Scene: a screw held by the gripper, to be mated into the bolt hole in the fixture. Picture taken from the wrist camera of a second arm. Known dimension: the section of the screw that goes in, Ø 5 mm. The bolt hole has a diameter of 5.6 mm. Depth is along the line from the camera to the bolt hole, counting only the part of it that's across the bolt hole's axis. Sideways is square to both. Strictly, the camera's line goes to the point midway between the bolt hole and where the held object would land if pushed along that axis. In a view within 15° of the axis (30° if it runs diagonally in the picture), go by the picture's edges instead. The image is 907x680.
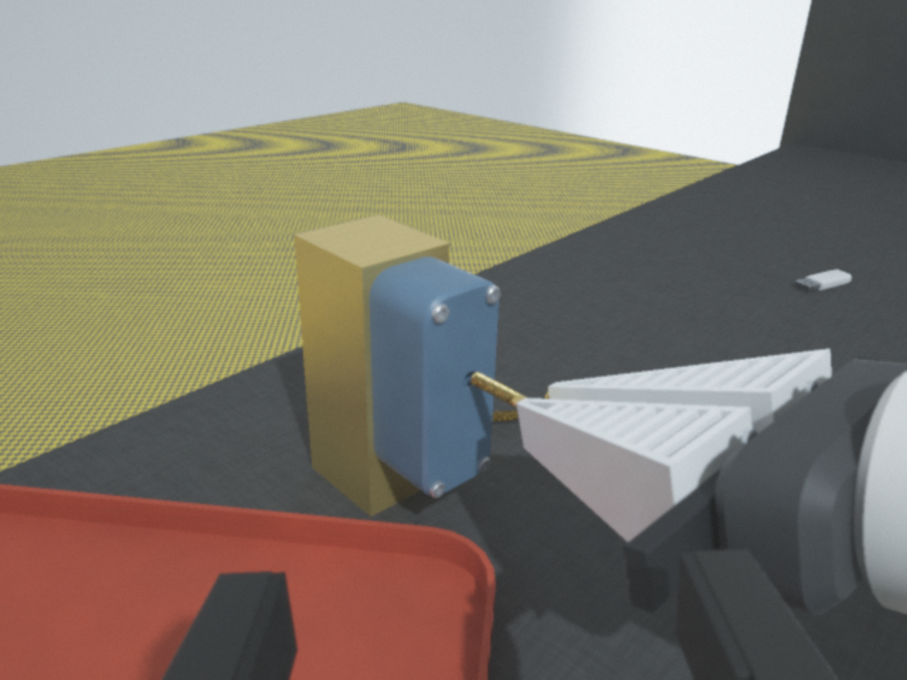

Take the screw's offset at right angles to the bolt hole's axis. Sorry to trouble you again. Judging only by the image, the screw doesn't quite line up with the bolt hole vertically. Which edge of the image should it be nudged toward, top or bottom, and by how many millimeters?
Bottom, 1.5 mm
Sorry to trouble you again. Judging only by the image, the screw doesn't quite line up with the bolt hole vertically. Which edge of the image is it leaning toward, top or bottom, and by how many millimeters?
Top, 1.5 mm
